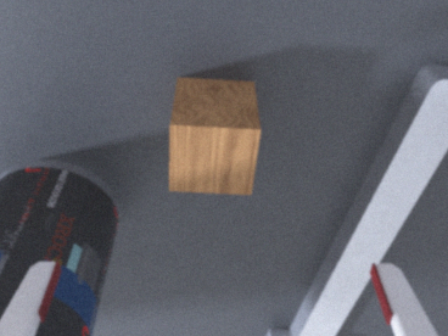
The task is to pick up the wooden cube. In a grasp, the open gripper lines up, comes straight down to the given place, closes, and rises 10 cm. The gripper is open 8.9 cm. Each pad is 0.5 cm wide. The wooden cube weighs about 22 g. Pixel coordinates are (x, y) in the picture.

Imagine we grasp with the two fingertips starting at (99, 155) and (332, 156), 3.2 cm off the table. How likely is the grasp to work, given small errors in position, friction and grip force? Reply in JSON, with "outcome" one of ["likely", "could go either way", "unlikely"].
{"outcome": "could go either way"}
